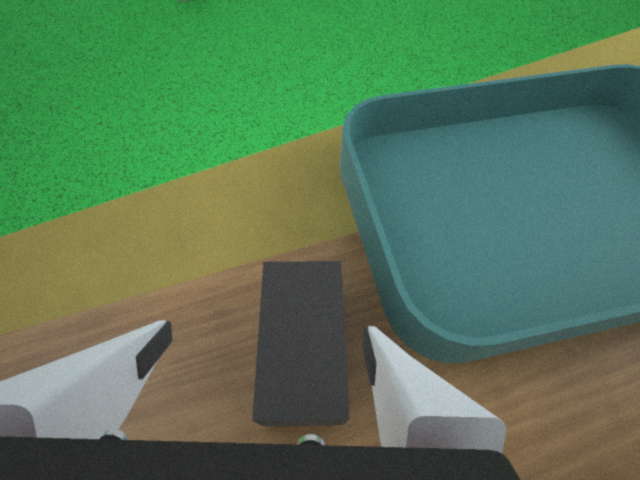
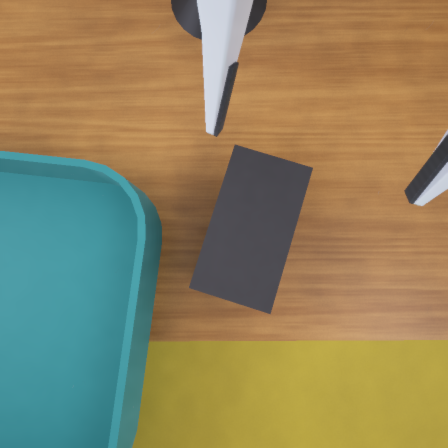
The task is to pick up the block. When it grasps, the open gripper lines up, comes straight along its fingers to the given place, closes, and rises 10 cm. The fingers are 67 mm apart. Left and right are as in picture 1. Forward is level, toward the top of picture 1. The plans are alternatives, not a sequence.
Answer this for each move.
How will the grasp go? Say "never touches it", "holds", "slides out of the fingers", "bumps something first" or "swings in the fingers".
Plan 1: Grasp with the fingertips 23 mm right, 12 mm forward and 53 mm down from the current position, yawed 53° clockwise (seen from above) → never touches it
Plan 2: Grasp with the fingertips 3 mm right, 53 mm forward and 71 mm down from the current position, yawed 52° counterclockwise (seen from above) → bumps something first
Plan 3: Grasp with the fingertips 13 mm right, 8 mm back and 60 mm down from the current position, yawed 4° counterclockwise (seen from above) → never touches it
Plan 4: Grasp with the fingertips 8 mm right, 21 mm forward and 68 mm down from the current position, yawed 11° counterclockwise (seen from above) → holds
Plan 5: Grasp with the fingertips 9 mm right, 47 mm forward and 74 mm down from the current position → holds
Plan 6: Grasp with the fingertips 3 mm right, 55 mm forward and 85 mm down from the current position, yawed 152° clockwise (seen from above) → slides out of the fingers
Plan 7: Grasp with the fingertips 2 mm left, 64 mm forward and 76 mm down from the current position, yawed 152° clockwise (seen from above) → slides out of the fingers
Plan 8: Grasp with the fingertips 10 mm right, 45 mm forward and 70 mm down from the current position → holds
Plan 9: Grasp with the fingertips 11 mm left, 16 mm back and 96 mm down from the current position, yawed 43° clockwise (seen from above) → slides out of the fingers
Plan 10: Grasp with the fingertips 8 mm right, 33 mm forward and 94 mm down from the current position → holds
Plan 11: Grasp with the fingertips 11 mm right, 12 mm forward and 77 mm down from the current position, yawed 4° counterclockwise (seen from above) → holds
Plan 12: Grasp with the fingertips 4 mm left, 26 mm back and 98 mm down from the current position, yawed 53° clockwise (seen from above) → slides out of the fingers
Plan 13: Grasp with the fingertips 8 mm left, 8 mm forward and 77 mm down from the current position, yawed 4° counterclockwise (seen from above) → bumps something first
